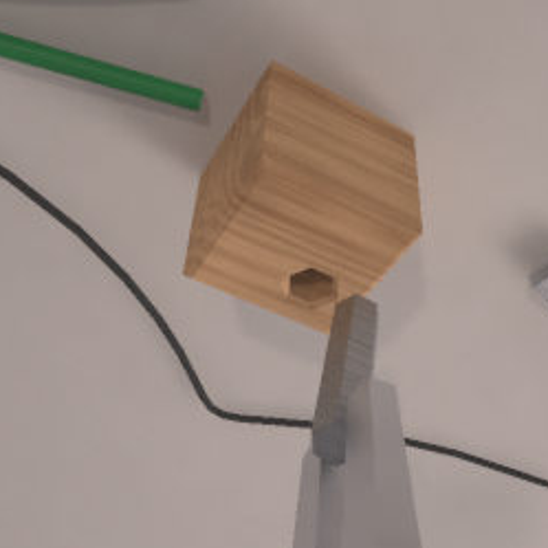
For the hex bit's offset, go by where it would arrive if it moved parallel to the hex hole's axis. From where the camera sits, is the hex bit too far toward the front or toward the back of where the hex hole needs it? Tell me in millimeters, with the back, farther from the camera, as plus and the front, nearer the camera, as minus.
-5 mm

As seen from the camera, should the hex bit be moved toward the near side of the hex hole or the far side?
far

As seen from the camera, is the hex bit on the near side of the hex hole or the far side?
near

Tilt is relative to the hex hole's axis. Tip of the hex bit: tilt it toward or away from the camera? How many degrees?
Toward, 15°

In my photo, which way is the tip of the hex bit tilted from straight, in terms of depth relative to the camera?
Away from the camera

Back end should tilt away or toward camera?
away

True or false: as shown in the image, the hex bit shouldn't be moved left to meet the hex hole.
False

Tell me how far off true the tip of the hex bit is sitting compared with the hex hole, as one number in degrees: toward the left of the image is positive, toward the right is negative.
-5°

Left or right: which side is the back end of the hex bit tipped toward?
Left

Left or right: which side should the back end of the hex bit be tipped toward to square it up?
Right
